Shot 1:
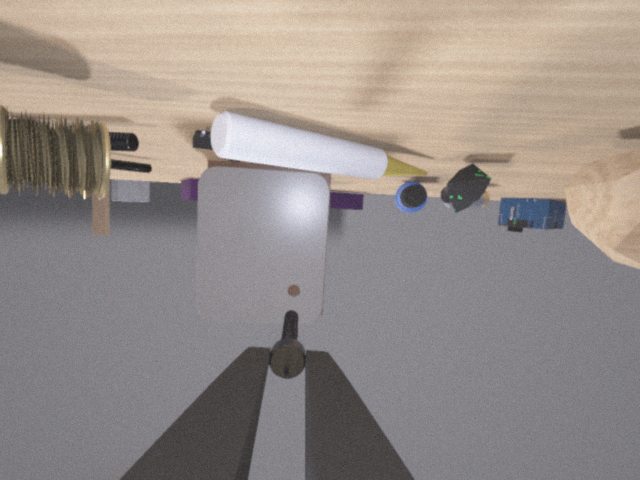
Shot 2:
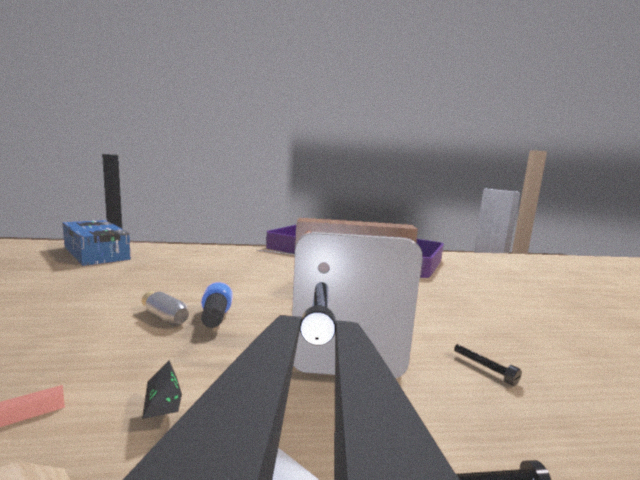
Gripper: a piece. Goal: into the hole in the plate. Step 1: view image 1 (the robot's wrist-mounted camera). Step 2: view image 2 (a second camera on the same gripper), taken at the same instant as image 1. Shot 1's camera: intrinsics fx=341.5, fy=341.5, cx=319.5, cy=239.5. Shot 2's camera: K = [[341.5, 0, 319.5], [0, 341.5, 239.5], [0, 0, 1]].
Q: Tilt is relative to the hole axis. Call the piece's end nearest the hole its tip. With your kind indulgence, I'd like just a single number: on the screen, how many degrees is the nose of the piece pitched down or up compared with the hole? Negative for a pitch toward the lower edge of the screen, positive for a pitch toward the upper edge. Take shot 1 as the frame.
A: +1.5°
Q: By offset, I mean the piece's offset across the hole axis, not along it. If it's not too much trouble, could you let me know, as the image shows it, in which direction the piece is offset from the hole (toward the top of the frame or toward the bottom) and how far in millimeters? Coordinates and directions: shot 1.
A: Toward the bottom of the frame, 2 mm
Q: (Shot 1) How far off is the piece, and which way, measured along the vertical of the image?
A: 2 mm toward the bottom
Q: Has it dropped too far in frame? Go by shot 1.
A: Yes
